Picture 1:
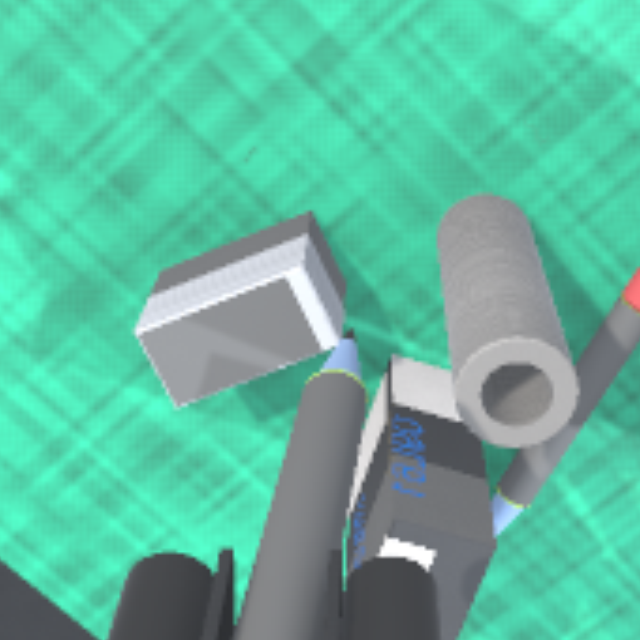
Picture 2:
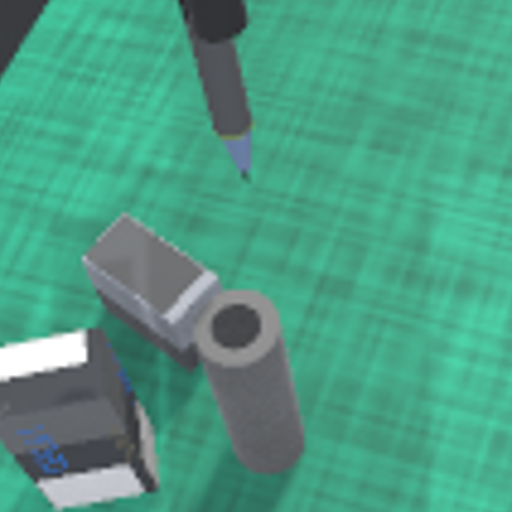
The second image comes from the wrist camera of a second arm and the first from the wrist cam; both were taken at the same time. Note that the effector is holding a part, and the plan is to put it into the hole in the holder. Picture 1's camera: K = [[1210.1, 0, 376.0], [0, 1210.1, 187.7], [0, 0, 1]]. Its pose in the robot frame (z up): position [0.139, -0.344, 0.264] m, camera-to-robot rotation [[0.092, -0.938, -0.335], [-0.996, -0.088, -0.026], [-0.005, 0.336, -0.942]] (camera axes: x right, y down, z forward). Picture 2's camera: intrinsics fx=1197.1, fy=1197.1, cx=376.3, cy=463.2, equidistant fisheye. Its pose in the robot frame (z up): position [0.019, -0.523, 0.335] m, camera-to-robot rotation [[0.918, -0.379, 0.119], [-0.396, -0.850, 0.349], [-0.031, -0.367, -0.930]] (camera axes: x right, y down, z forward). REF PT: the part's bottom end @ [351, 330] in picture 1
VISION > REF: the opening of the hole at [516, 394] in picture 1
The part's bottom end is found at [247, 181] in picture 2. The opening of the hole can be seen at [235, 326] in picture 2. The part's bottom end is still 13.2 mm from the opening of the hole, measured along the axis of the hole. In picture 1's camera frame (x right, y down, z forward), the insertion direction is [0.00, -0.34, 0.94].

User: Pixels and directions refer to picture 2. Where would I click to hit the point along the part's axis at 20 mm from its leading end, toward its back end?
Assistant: [234, 130]
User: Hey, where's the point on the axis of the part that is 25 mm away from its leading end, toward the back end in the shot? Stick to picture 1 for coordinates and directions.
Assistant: [332, 409]
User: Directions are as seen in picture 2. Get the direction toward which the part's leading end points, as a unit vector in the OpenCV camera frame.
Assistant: [0.07, 0.43, 0.90]
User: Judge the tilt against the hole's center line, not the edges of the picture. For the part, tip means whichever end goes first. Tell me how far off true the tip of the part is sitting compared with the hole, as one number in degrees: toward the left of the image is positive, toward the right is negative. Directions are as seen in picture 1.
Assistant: -5°
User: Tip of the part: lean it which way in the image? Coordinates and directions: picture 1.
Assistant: Left
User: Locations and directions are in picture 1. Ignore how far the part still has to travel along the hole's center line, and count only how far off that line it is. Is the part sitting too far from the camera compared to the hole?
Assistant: No
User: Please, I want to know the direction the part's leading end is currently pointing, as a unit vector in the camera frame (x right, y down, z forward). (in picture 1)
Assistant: [0.08, -0.34, 0.94]
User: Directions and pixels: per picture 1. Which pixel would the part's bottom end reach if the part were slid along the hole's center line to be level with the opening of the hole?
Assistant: [352, 296]
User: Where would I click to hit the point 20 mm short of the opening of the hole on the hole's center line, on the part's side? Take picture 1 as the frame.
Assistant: [529, 456]
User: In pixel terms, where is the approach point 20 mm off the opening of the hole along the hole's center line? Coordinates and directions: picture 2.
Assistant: [224, 286]
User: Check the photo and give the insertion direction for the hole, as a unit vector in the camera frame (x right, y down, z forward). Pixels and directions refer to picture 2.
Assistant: [0.03, 0.37, 0.93]
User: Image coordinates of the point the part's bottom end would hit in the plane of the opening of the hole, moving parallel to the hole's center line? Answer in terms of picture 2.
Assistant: [253, 210]
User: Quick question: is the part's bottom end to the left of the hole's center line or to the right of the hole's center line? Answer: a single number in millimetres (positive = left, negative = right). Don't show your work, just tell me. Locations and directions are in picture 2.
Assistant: -11.7
